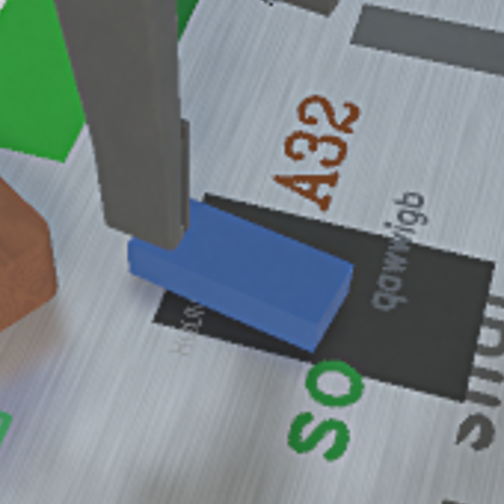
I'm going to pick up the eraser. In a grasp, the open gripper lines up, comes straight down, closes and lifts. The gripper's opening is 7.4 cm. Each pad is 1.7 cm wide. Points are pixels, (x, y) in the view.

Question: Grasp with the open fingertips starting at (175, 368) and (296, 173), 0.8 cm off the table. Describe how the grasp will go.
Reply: It's held firmly, and lifts cleanly.
